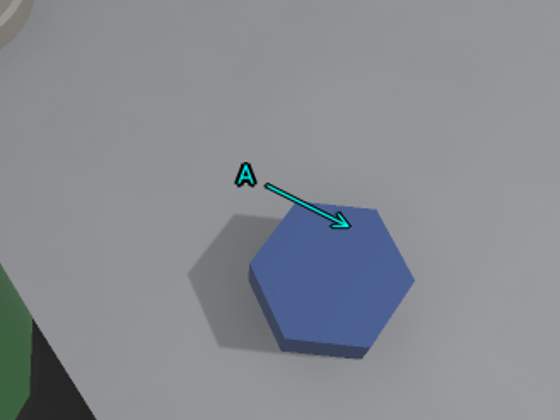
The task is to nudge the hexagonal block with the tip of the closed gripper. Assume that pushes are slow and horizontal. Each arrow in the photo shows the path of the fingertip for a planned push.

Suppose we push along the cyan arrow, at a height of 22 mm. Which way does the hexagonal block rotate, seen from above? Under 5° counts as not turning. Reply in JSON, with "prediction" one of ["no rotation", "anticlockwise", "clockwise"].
{"prediction": "clockwise"}
